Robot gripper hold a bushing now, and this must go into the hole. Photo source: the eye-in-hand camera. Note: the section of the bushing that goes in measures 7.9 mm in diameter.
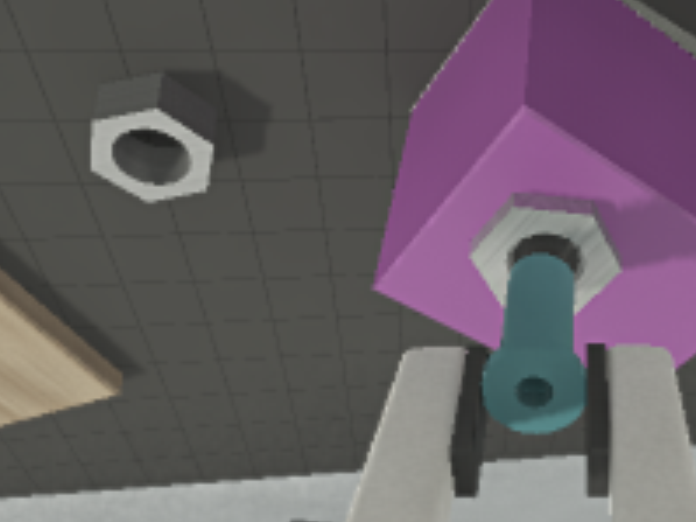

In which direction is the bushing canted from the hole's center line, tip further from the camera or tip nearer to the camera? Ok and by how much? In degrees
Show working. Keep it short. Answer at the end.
If it were straight, the bushing would be seen about 43° from end-on
It's seen about 31° from end-on
Its back end leans 43 - 31 = 12° nearer to the camera, so its tip points further from the camera
=> 12 deg further

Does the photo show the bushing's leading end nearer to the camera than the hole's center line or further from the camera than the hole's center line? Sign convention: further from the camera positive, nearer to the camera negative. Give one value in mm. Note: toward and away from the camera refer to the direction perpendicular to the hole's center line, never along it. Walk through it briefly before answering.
Tip at (541, 283), hole at (545, 263)
Gap along the axis ≈ 2.0 mm
Pushed straight in, it lands at (541, 271)
Its miss has a component of 8.3 px further from the camera
Scale that way ≈ 6.24 px/mm
Offset = 8.3 / 6.24 = 1.3 mm
=> 1.3

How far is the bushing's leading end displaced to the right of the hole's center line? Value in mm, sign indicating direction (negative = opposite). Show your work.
Tip at (541, 283), hole at (545, 263)
Gap along the axis ≈ 2.0 mm
Pushed straight in, it lands at (541, 271)
Its miss has a component of 3.7 px to the left
Scale that way ≈ 8.33 px/mm
Offset = 3.7 / 8.33 = 0.4 mm
=> -0.4

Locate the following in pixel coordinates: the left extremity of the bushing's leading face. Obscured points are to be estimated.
(508, 281)

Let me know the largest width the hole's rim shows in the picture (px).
68

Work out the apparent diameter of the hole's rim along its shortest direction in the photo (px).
51

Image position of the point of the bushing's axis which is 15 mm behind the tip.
(536, 355)

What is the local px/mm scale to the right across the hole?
8.4

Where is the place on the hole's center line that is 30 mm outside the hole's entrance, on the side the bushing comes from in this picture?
(537, 468)

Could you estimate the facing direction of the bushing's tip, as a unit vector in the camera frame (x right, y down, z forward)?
[0.02, -0.58, 0.81]

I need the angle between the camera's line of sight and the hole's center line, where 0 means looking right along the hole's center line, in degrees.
42

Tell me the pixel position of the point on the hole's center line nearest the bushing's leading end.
(545, 274)

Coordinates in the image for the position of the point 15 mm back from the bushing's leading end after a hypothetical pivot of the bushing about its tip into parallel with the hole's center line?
(537, 377)
